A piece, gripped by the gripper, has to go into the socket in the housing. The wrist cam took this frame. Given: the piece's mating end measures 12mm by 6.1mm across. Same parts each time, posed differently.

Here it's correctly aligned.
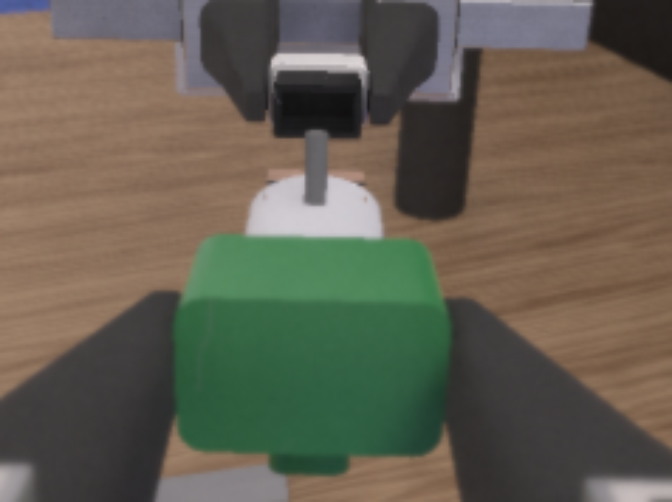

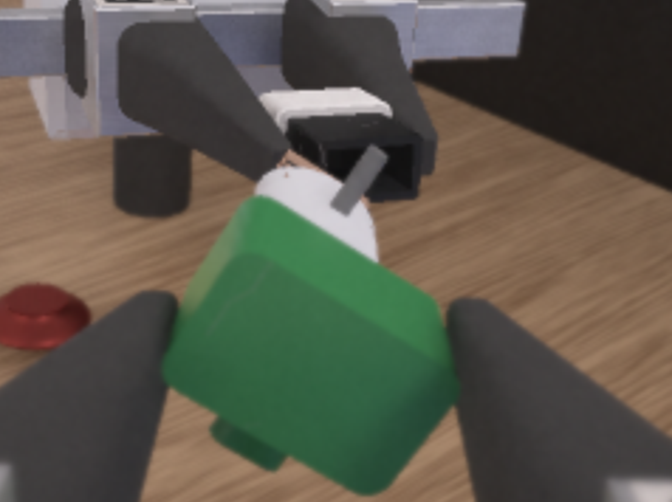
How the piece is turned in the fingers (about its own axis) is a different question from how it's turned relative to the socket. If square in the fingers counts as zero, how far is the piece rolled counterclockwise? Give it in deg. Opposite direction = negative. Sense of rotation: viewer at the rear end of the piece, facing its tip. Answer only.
-32

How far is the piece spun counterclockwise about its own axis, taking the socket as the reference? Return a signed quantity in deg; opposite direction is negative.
-32

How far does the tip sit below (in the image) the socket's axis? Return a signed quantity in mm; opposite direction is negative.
0.4

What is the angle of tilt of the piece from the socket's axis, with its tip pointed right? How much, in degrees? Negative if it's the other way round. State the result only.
20

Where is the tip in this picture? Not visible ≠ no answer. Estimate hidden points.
(315, 187)

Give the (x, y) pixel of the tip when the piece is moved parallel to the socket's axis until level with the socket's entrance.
(308, 180)

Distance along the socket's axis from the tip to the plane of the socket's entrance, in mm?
2.9 mm

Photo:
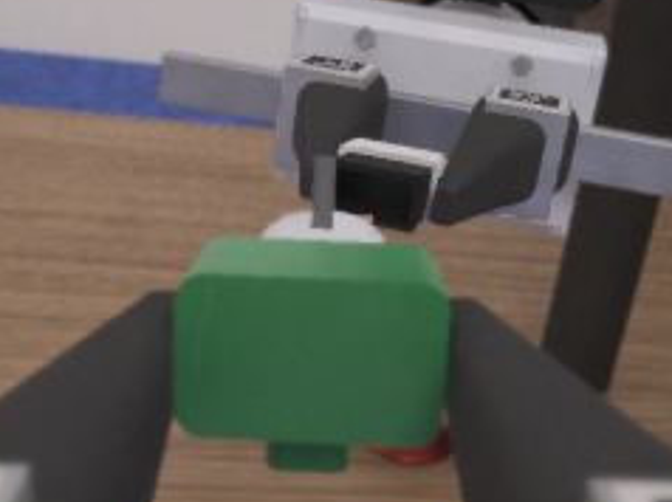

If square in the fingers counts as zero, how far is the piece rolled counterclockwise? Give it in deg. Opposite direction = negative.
-1

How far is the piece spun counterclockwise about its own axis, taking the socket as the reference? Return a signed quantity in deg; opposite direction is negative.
7

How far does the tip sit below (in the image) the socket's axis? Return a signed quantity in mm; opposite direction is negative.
1.1

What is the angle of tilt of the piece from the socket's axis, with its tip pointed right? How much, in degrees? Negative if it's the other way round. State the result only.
-10

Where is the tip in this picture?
(325, 232)

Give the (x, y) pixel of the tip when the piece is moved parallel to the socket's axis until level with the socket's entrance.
(362, 202)

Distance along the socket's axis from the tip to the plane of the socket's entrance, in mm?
Can't tell exactly when looking along the axis: roughly 16 to 34 mm. A look from the side would help.

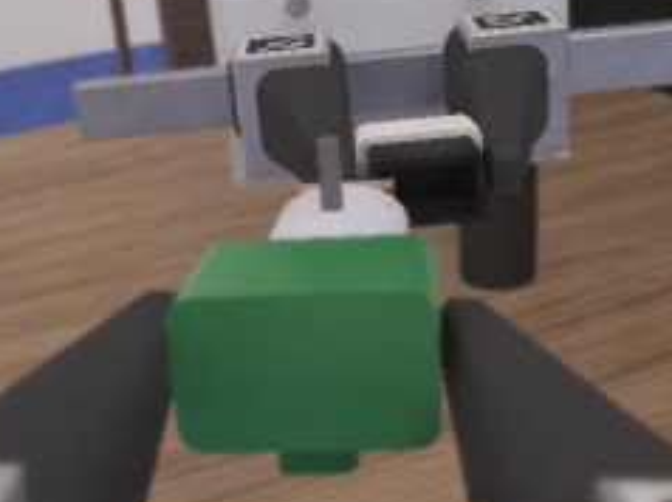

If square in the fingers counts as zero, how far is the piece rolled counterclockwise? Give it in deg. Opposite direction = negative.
5

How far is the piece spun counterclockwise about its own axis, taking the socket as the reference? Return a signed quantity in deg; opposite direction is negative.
-2

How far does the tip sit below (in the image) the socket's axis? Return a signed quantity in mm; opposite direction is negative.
0.9

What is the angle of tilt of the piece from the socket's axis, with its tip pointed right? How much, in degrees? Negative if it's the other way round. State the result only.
5

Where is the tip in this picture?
(349, 198)

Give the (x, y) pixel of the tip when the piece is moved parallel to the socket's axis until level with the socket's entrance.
(349, 197)

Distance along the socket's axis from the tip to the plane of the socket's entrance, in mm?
Can't tell exactly when looking along the axis: roughly 0 to 4 mm. A look from the side would help.

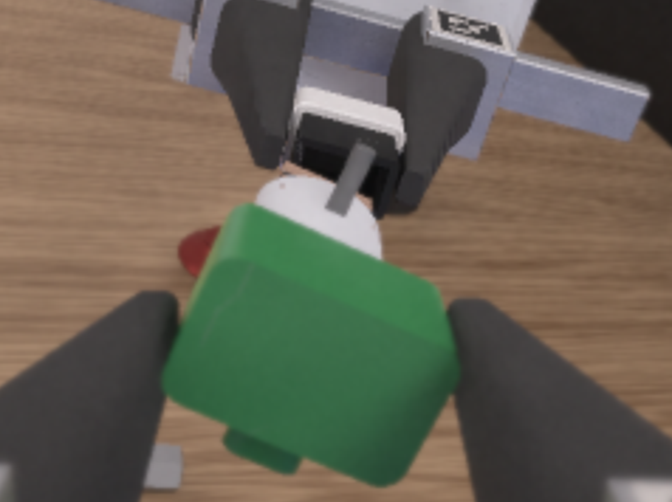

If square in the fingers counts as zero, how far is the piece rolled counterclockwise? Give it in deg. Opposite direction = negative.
-24

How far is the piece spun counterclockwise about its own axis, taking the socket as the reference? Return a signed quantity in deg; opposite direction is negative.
-10

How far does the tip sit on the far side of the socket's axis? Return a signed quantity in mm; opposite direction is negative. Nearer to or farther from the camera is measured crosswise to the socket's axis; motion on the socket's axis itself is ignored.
-2.8

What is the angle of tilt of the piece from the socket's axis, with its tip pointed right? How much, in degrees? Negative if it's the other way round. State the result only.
0

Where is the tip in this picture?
(318, 195)

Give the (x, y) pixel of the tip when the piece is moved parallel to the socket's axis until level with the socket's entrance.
(320, 160)

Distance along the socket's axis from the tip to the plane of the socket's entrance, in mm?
14.9 mm

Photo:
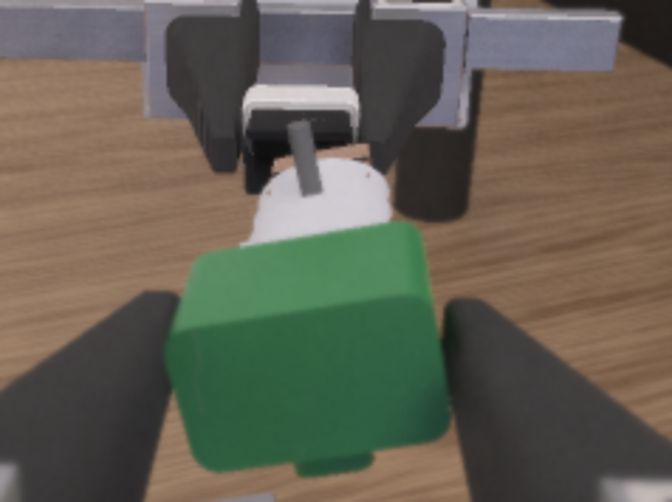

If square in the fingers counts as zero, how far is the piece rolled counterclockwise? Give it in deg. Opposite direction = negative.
12

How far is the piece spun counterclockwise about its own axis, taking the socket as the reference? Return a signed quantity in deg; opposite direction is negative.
12

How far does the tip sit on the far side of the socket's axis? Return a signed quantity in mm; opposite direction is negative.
-3.0

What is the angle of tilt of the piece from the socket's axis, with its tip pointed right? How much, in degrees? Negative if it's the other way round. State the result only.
1

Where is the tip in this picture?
(326, 166)

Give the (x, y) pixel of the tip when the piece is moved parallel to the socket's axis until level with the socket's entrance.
(325, 144)

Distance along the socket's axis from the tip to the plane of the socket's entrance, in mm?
11.6 mm

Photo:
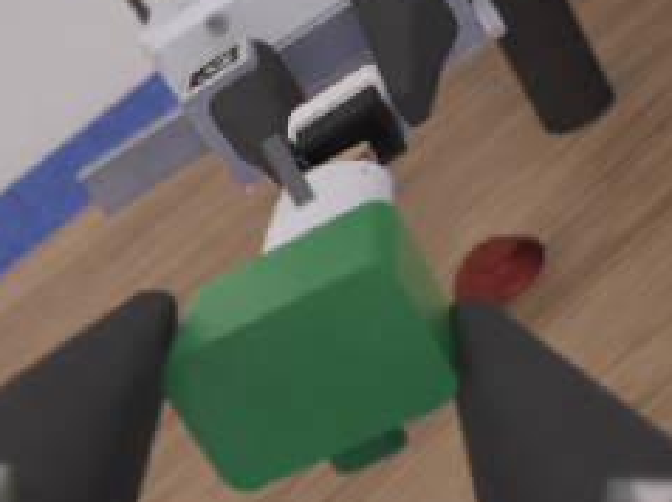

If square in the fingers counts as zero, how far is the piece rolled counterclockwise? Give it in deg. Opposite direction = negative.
31

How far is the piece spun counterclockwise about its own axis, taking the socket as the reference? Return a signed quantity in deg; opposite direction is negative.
-3

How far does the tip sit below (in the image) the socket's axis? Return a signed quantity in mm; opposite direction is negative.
-3.2

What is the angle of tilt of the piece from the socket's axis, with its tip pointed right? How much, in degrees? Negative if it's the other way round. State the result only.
3

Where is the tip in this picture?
(337, 175)

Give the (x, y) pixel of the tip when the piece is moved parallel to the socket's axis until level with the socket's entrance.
(335, 131)

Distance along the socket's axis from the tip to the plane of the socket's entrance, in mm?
Can't tell exactly when looking along the axis: roughly 12 to 29 mm. A look from the side would help.

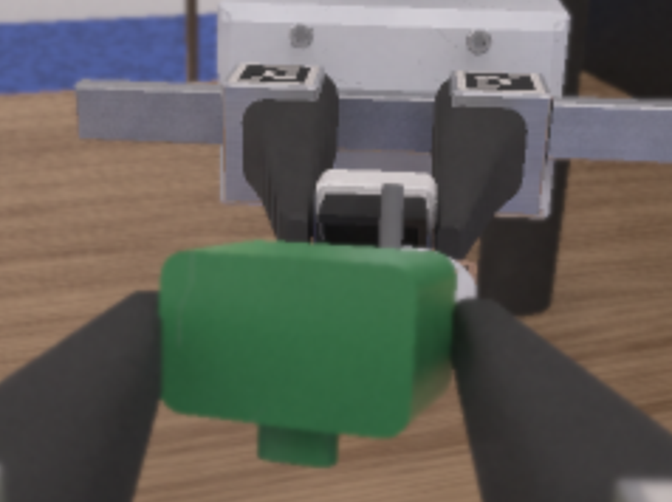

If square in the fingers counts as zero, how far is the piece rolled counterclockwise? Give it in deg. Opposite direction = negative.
-1

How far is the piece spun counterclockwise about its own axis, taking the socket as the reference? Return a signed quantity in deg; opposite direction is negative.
2

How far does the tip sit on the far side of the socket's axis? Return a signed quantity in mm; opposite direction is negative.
2.2

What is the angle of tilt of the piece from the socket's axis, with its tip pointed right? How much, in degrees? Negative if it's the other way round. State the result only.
14

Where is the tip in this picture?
(434, 280)

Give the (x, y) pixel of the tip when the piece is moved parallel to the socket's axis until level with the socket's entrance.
(433, 267)

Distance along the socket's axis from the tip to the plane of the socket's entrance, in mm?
6.0 mm
